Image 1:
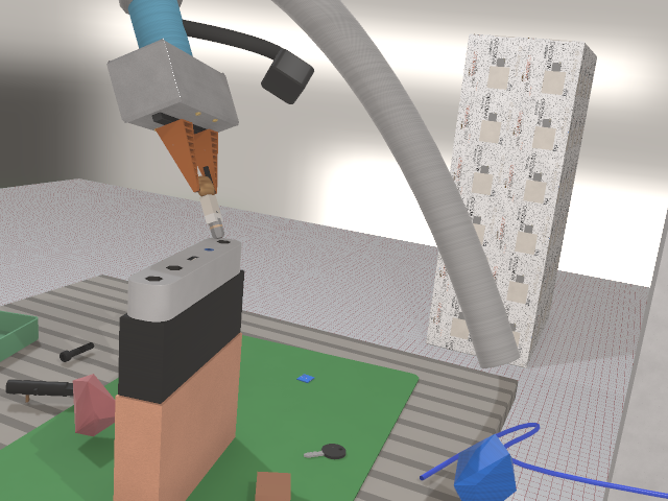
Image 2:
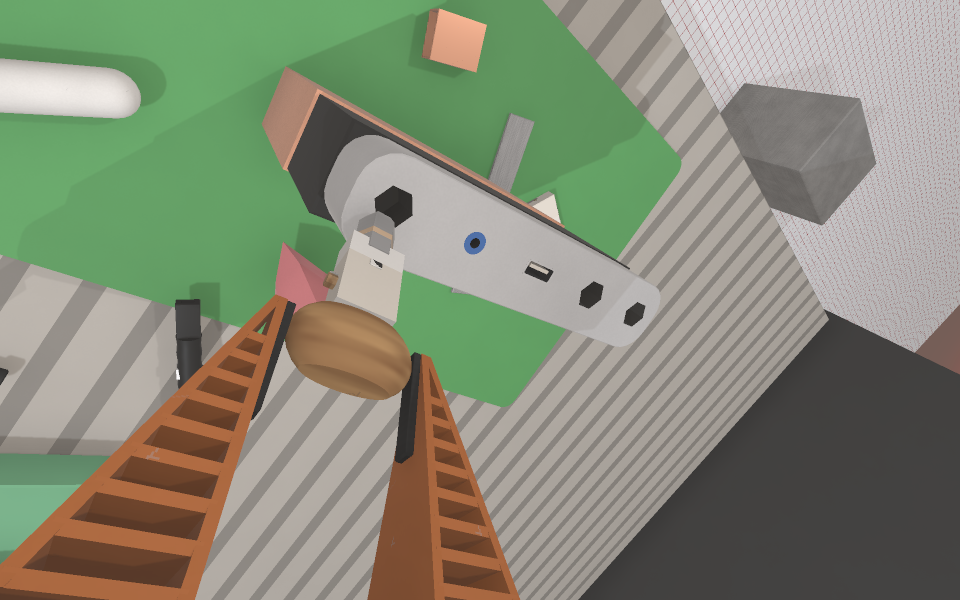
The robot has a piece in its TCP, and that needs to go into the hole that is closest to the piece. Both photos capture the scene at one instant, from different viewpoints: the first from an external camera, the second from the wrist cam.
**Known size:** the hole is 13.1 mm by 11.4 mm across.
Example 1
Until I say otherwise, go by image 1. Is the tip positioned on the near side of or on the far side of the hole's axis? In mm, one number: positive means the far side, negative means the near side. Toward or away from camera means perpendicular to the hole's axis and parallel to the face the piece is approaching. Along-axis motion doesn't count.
5.0

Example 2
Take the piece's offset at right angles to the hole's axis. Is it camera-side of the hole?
No.

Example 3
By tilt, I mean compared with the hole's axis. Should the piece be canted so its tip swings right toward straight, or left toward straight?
Left

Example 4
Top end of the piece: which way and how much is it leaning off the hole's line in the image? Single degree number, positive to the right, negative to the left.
-19°

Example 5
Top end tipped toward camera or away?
away

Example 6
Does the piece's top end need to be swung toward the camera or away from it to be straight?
The top end needs to be swung toward the camera.
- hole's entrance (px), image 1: (223, 241)
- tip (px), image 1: (219, 238)
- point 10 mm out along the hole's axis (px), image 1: (224, 230)
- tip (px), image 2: (378, 222)
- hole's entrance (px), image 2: (394, 207)
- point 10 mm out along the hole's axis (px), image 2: (404, 218)
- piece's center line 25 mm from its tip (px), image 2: (366, 281)
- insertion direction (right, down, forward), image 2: [-0.44, -0.45, 0.78]
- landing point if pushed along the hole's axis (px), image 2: (376, 219)
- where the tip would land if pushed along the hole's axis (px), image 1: (219, 240)

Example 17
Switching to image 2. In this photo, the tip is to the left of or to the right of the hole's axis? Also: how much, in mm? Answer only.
5.6 mm left

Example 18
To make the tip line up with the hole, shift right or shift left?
right
